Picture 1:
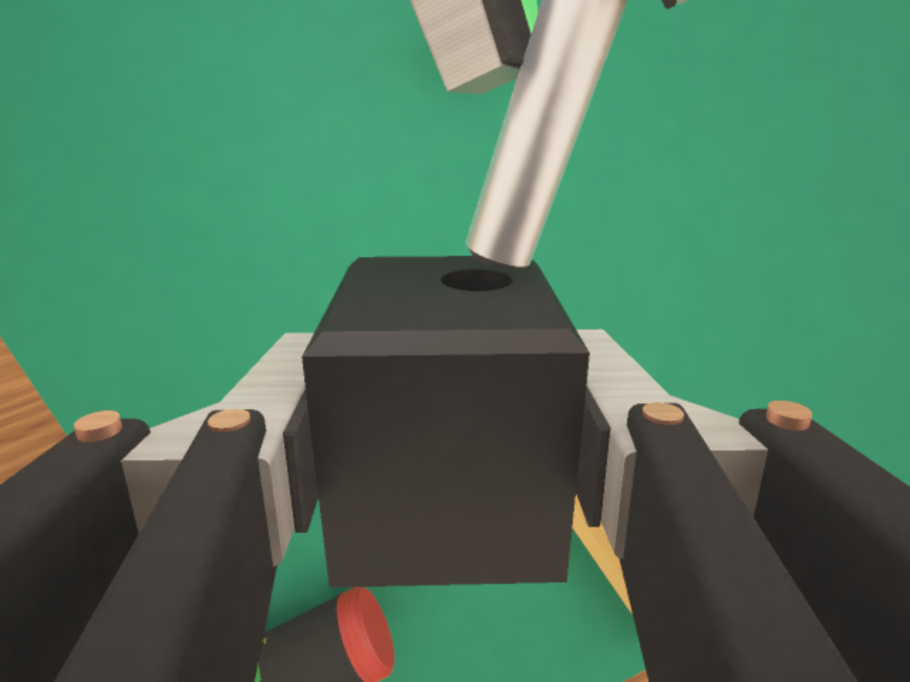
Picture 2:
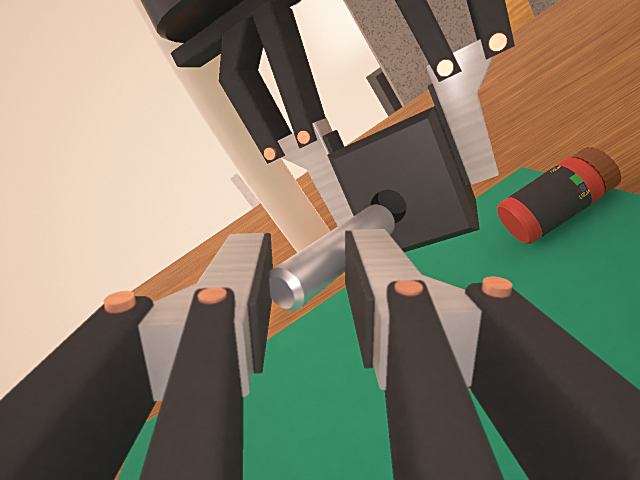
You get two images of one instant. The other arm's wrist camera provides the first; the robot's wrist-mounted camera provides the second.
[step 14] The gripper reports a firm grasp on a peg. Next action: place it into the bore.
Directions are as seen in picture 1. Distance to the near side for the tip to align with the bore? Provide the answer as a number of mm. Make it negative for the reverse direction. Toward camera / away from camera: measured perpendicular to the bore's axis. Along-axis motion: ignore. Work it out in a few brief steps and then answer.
Picture 1: tip at [494, 260], bore at [476, 279]
Picture 2: tip at [380, 219], bore at [388, 207]
Let g be the gap along the axis, d the offset away from picture 1's camera, and s the offset to the right in picture 1
s ≈ 3.0 mm
In picture 1 it looks 3.2 mm out along the axis: 0.95 g + 0.3 d - 0.01 s = 3.2
In picture 2 it looks 0.2 mm across the axis (right is positive): 0.75 d - 0.66 s = 0.2
Solving: g = 2.5 mm, d = 2.9 mm
Answer: 2.9
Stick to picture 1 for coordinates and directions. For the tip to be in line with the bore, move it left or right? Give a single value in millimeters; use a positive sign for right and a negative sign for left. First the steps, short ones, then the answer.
Tip at [494, 260], bore at [476, 279]
Gap along the axis ≈ 2.5 mm
Pushed straight in, it lands at [494, 274]
Its miss has a component of 17.8 px right
Scale that way ≈ 5.94 px/mm
Offset = 17.8 / 5.94 = 3.0 mm
Answer: -3.0
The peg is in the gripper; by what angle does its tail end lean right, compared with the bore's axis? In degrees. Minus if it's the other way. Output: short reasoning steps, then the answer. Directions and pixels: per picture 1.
Tip at [494, 260]
30 mm back along its center line: [559, 74]
If it were straight, that would be at [500, 65]
The difference has a component of 59.3 px right
At about 6.8 px/mm, that's 59.3 / 6.8 = 8.7 mm
Its tail end leans asin(8.7 / 30) = 17° that way, so its tip points left
Answer: 17
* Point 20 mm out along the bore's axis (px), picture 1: [478, 154]
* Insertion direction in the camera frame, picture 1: [0.00, 0.92, 0.38]
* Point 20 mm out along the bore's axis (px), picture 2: [376, 225]
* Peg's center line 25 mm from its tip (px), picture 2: [340, 249]
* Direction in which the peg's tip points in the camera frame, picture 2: [0.58, -0.35, 0.74]
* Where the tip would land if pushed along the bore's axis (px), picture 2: [382, 217]
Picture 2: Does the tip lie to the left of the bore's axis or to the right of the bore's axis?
Left
